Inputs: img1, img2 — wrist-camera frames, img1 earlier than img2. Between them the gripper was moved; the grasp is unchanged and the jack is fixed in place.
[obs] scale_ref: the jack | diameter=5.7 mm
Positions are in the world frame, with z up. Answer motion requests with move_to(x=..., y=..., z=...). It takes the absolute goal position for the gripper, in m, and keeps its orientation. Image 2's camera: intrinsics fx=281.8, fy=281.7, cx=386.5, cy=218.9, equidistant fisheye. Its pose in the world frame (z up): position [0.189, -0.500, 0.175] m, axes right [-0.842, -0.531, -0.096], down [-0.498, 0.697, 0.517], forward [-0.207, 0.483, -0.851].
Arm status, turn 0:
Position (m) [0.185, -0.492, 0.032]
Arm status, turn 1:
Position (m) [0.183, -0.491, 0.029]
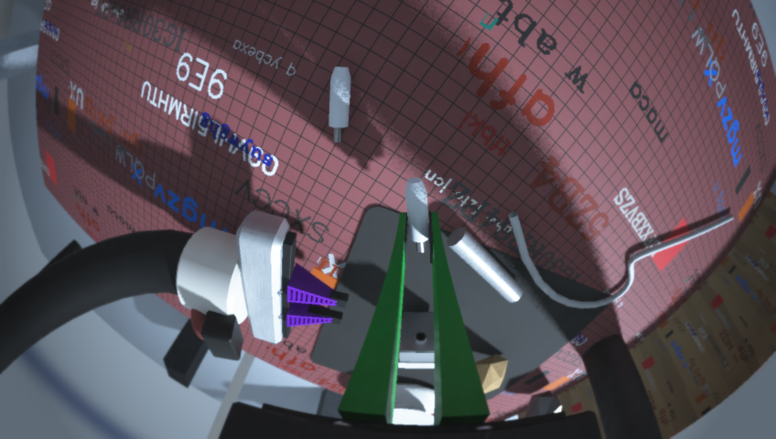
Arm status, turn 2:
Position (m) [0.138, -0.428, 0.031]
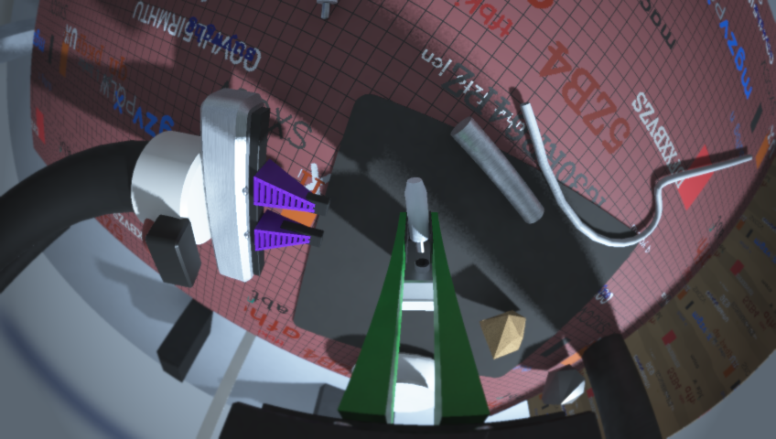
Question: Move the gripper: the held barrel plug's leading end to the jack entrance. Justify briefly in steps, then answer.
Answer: Now at [0.138, -0.428, 0.031]
Move by [-0.006, 0.006, 0.001]
x: 0.138 - 0.006 = 0.132
y: -0.428 + 0.006 = -0.422
z: 0.031 + 0.001 = 0.032
Answer: move_to(x=0.132, y=-0.422, z=0.032)

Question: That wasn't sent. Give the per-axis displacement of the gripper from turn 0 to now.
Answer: [-0.047, 0.064, -0.001]
